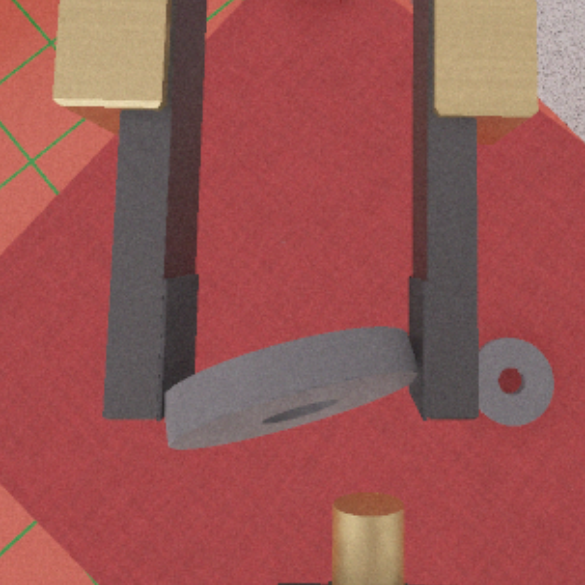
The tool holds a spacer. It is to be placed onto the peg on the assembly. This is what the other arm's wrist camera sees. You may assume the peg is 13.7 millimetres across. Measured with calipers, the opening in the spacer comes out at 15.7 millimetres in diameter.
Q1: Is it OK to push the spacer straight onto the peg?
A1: Not yet. Tilt the spacer's rear end 16° right and 16° to the near side, pivoting on its leading end. Shift the spacer 13.8 mm right. Then guide it straight on.
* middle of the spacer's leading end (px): (300, 412)
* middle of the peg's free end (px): (368, 503)
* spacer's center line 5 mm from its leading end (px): (294, 386)
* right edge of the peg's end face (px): (404, 503)
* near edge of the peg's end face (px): (370, 516)
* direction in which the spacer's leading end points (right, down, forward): [0.27, 0.86, -0.42]
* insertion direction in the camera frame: [-0.01, 0.98, -0.19]

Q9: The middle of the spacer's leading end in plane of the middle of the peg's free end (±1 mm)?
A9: no
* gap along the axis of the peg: 16.9 mm
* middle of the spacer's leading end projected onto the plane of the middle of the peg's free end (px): (297, 504)
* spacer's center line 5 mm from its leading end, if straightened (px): (301, 385)
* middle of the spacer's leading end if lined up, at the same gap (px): (369, 412)
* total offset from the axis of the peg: 13.8 mm
